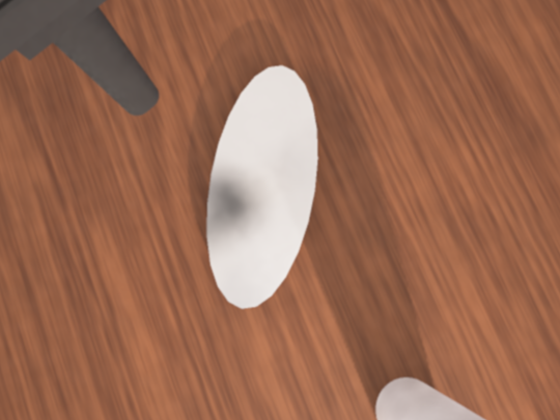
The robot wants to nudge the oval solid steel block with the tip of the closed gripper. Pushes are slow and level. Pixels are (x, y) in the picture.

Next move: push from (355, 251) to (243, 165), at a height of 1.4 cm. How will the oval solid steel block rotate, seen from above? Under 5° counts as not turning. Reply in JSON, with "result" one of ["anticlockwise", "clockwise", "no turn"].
{"result": "no turn"}
